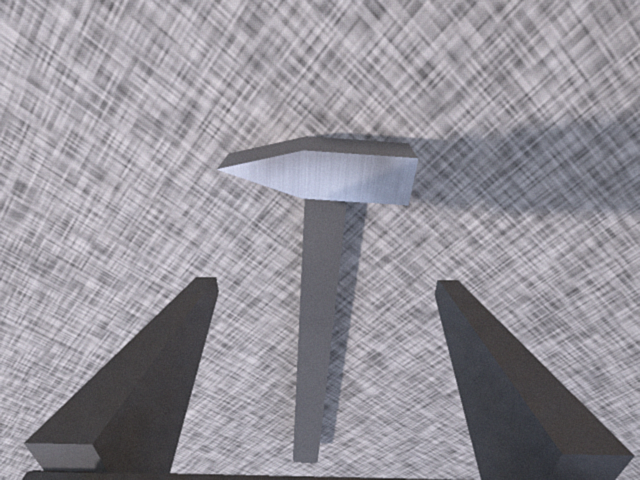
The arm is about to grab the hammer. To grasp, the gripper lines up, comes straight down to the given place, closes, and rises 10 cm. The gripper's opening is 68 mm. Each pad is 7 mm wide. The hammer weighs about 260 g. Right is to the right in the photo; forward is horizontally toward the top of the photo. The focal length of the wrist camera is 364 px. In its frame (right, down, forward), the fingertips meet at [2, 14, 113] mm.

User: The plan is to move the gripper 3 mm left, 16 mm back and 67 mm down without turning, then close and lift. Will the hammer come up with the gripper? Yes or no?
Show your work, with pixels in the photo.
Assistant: Open fingertips: [251, 224] and [390, 225]
Their height above the table: 7 mm
Way in: clear.
The fingers overlap it by 9 mm from their tips.
Width at the pads: 18 mm
Once gripped, the pads press on it head-on.
Weight: about 260 g
Center of mass: [330, 205], 12 mm horizontally from the middle of where it's gripped
The pads can hold that.
Answer: Yes

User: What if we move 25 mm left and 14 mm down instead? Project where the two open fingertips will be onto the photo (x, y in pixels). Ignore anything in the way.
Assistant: [157, 257] and [352, 259]

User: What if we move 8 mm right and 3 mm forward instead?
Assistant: [241, 275] and [463, 278]

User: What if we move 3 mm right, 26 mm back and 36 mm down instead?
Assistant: [253, 279] and [410, 281]

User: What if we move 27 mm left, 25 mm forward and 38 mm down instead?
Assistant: [161, 165] and [346, 166]

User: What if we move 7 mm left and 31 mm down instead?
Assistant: [220, 233] and [397, 235]

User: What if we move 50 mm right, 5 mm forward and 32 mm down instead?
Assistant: [370, 223] and [551, 225]

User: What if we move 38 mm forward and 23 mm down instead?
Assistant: [219, 143] and [436, 144]

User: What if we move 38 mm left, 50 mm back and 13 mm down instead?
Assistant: [152, 359] and [316, 361]
